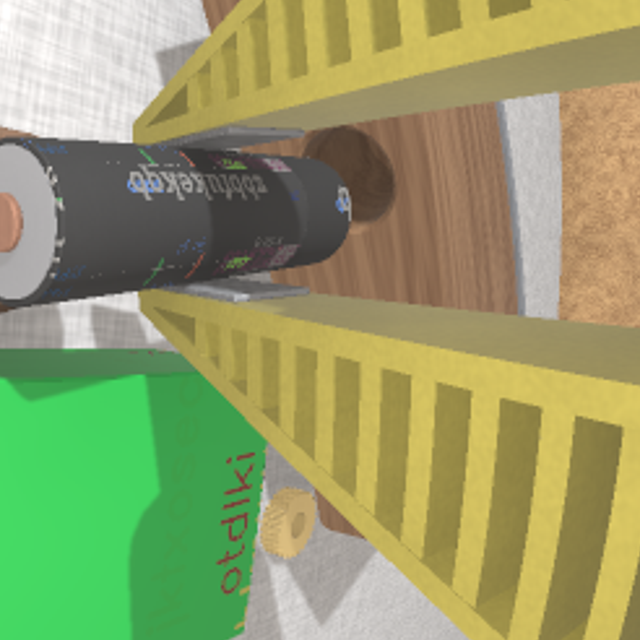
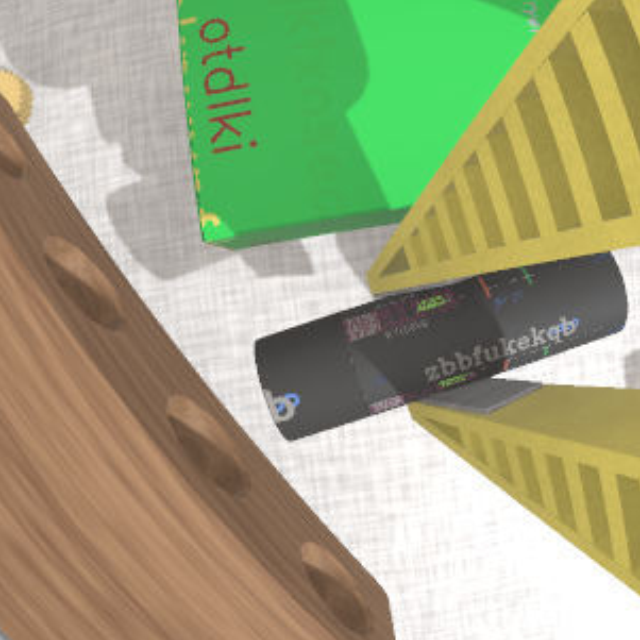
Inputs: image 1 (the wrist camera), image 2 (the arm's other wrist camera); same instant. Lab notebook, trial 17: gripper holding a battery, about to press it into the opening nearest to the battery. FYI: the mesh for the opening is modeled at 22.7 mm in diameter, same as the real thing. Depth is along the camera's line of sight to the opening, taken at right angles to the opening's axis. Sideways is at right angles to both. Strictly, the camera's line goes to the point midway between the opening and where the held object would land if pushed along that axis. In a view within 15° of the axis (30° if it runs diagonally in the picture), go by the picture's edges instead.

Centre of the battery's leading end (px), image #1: (304, 211)
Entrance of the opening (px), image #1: (343, 180)
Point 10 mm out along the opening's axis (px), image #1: (322, 195)
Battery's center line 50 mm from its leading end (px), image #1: (123, 217)
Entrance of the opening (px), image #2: (210, 445)
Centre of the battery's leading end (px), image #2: (272, 390)
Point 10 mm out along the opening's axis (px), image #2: (247, 415)
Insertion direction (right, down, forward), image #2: [-0.79, 0.61, 0.01]
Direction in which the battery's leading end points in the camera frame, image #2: [-0.95, 0.31, -0.02]
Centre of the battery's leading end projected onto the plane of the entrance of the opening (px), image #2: (208, 441)
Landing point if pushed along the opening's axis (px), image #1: (342, 183)
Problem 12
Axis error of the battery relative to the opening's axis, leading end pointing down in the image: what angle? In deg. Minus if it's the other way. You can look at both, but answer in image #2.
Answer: -20
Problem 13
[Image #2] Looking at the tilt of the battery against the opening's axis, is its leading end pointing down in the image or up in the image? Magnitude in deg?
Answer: Up, 20°
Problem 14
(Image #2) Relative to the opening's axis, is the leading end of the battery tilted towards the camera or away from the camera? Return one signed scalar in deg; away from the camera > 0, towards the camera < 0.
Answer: -1
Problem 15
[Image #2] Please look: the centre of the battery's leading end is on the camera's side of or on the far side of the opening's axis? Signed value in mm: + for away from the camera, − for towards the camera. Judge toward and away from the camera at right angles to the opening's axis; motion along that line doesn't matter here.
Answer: 0
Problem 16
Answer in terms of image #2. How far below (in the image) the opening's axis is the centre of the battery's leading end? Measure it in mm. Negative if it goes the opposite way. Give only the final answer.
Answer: -1
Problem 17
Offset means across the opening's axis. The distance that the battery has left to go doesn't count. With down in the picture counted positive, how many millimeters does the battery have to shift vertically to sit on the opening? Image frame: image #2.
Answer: 1 mm
